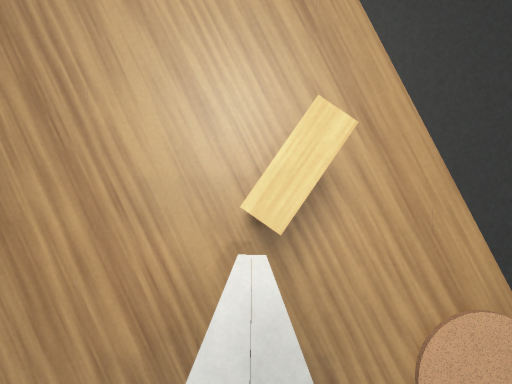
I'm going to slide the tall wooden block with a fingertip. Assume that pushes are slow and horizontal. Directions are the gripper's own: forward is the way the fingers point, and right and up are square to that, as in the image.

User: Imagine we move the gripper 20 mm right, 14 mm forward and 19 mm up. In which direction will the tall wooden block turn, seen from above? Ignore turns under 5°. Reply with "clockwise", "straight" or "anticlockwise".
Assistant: anticlockwise

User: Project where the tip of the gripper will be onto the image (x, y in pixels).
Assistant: (292, 216)
